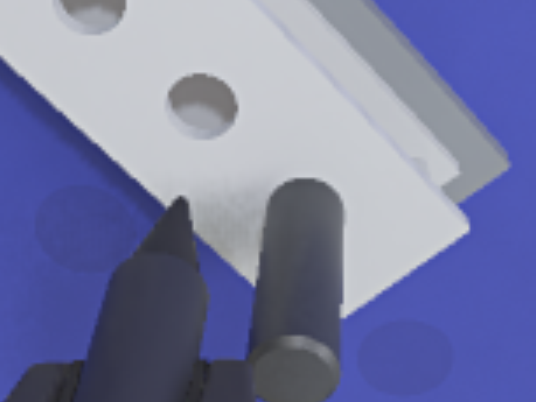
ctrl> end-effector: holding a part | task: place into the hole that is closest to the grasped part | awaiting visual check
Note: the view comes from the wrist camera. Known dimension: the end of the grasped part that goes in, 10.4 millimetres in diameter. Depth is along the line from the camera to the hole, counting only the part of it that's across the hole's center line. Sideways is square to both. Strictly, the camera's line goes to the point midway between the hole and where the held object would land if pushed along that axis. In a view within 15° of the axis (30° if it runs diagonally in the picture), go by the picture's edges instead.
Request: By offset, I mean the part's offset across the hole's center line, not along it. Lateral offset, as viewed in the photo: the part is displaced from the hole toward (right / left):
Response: Right

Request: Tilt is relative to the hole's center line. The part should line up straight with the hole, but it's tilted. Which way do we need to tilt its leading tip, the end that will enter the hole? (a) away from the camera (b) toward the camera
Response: a

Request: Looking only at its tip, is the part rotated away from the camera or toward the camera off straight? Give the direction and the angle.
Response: Toward the camera, 2°

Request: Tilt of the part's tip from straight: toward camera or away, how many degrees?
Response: Toward, 2°

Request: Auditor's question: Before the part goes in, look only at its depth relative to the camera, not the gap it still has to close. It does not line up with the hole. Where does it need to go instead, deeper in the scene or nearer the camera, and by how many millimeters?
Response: Nearer the camera, 3.0 mm

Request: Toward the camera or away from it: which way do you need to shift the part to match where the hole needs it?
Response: Toward

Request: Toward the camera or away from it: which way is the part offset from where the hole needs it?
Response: Away
